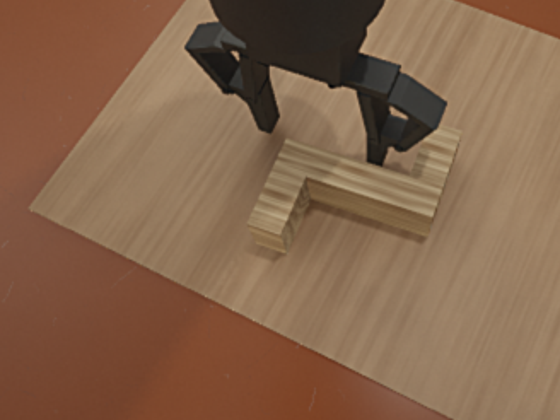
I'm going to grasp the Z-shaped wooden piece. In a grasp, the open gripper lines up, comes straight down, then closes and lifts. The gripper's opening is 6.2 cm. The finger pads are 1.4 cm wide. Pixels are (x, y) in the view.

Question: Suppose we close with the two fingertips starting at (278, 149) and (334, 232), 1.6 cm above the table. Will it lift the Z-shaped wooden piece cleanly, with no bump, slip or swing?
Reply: Yes
